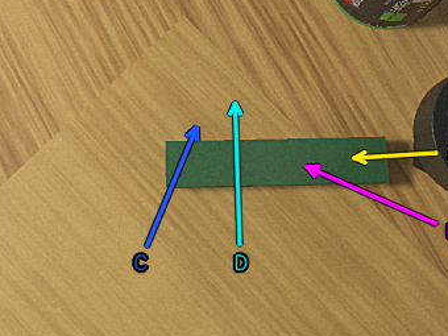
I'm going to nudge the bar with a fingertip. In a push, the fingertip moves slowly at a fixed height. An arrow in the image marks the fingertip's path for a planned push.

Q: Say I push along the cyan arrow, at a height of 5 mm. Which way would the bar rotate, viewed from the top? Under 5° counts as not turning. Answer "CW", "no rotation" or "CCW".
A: CW
